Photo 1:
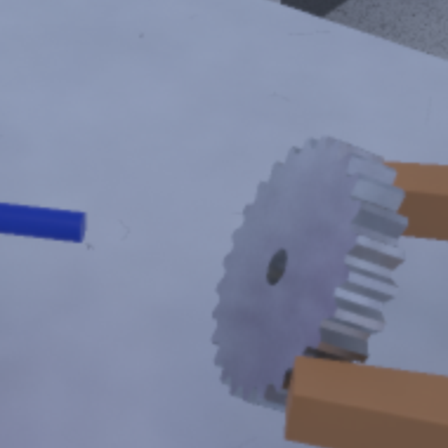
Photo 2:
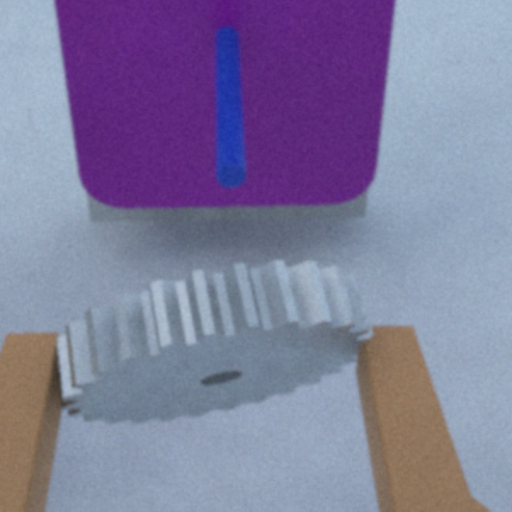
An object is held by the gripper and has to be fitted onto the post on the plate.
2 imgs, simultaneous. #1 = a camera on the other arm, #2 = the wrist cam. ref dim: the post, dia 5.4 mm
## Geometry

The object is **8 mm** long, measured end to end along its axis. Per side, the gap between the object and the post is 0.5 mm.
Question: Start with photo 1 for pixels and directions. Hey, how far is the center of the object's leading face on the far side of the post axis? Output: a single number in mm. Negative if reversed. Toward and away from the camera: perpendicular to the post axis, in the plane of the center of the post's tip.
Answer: -2.6
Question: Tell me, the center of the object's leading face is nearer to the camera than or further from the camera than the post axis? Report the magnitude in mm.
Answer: nearer, 2.6 mm
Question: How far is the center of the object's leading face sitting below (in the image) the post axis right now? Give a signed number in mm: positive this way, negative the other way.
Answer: 2.7
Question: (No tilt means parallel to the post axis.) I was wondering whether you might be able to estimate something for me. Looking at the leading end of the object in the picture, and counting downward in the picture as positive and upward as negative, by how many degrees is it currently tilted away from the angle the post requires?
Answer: -10.7°
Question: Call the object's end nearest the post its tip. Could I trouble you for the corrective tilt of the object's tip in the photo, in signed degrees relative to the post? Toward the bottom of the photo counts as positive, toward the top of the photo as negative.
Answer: +10.7°
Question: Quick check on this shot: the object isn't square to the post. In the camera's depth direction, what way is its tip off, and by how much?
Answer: Toward the camera, 24.0°
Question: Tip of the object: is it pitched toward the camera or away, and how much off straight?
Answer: Toward, 24.0°
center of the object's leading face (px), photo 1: (276,267)
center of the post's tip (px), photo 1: (83,227)
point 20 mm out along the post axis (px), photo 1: (198,241)
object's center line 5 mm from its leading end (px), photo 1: (302,275)
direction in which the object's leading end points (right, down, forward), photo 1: [-0.92, -0.28, -0.29]
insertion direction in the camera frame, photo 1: [-0.98, -0.12, 0.13]
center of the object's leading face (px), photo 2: (210,322)
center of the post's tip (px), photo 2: (231,176)
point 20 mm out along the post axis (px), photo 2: (233,255)
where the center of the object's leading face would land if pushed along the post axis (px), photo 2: (210,178)
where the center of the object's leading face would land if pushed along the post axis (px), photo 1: (78,243)
